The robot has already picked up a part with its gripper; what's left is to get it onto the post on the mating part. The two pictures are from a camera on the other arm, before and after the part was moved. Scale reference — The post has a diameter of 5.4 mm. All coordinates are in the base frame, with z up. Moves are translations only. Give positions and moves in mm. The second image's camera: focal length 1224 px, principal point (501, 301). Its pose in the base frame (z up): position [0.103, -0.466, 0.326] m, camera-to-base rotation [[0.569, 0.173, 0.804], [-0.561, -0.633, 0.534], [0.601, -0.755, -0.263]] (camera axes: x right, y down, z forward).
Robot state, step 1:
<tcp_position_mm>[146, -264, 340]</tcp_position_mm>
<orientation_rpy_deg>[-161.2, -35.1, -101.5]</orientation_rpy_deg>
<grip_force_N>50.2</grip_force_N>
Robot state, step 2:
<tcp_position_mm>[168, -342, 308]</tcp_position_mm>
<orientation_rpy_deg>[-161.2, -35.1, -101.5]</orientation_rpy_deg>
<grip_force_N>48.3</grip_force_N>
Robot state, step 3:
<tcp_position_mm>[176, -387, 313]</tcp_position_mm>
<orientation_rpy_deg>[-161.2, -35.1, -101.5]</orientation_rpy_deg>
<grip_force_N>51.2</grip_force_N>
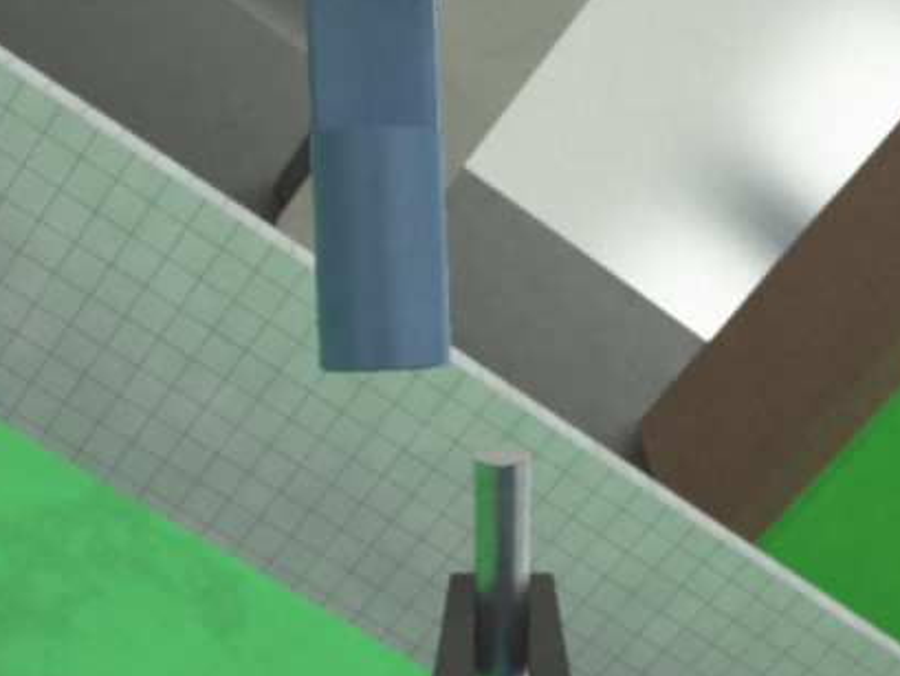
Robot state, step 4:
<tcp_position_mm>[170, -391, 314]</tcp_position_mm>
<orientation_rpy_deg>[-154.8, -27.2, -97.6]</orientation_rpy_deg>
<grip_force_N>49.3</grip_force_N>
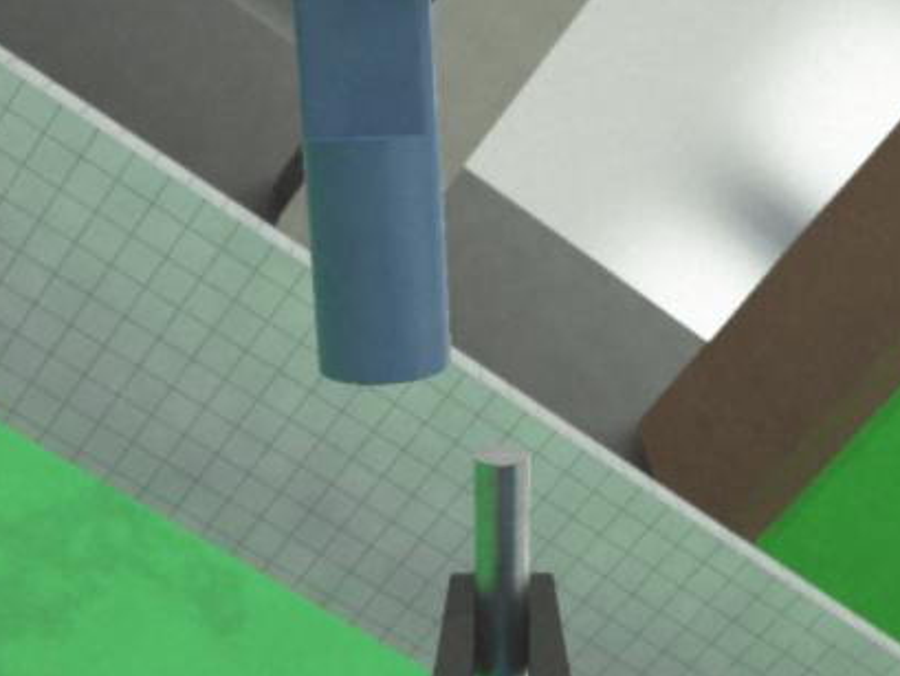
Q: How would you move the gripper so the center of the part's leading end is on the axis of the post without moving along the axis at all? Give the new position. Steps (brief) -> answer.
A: Now at [170, -391, 314]
Move by [14, 2, 5]
x: 170 + 14 = 184
y: -391 + 2 = -389
z: 314 + 5 = 319
Final answer: [184, -389, 319]
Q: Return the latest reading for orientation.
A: [-154.8, -27.2, -97.6]
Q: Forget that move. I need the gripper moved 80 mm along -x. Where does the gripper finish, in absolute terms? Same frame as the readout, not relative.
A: [90, -391, 314]
